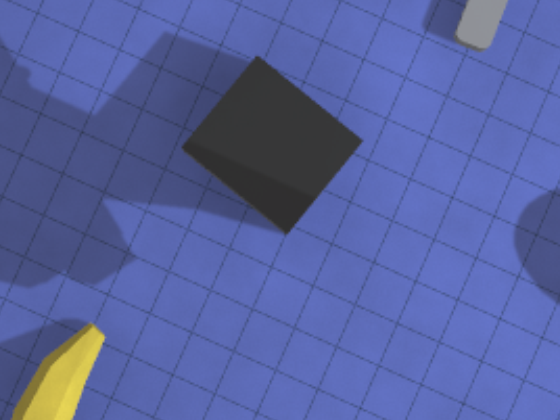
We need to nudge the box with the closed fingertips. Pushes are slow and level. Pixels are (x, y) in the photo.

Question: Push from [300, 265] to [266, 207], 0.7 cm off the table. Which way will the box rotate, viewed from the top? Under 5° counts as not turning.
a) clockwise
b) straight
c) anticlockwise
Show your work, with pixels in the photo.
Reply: In the photo, it goes mostly up.
The center of mass is at [272, 146].
The push's line passes left of the center of mass.
Pushing up, left of the center of mass, turns it clockwise.
Answer: a
